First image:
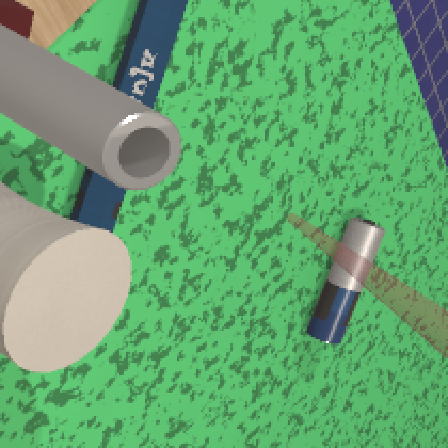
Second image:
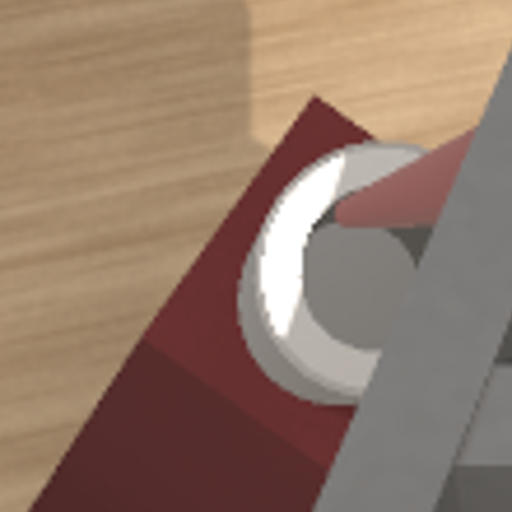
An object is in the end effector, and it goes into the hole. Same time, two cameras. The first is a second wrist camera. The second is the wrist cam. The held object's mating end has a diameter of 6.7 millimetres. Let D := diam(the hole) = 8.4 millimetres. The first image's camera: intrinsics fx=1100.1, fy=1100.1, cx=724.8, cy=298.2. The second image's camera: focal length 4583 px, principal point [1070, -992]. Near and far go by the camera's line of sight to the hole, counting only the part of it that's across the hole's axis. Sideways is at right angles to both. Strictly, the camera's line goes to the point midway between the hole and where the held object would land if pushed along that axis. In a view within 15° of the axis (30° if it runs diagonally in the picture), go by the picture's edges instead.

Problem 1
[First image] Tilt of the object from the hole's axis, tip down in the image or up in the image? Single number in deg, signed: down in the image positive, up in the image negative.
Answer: -6
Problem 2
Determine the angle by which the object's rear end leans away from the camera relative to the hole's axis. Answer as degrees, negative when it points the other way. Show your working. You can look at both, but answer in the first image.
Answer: If it were straight, the object would be seen about 45° from end-on
It's seen about 58° from end-on
Its rear end leans 58 - 45 = 13° farther from the camera, so its tip points closer to the camera
Answer: +13
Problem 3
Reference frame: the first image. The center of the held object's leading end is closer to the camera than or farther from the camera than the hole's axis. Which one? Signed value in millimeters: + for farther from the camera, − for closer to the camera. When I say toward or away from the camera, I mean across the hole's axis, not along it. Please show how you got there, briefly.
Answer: Tip at [290, 216], hole at [144, 152]
Gap along the axis ≈ 33.9 mm
Pushed straight in, it lands at [145, 132]
Its miss has a component of 11.0 px closer to the camera
Scale that way ≈ 5.72 px/mm
Offset = 11.0 / 5.72 = 1.9 mm
Answer: -1.9
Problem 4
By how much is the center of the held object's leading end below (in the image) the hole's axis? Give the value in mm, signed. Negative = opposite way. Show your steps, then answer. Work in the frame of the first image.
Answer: Tip at [290, 216], hole at [144, 152]
Gap along the axis ≈ 33.9 mm
Pushed straight in, it lands at [145, 132]
Its miss has a component of 17.1 px up in the image
Scale that way ≈ 6.57 px/mm
Offset = 17.1 / 6.57 = 2.6 mm
Answer: -2.6
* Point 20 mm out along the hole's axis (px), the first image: [227, 201]
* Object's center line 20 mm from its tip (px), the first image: [395, 294]
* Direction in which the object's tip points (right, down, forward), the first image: [-0.81, -0.55, 0.21]
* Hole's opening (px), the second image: [380, 267]
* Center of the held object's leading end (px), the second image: [349, 213]
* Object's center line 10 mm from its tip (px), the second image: [414, 195]
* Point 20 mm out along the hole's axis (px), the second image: [400, 252]
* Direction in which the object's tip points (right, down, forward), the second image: [-0.42, 0.30, 0.86]
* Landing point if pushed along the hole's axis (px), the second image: [322, 244]
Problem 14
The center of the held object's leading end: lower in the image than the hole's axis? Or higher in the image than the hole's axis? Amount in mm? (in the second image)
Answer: Higher, 1.2 mm
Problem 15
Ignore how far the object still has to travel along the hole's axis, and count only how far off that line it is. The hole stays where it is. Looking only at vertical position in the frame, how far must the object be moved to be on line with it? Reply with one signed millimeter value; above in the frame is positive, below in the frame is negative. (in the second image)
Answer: -1.2 mm
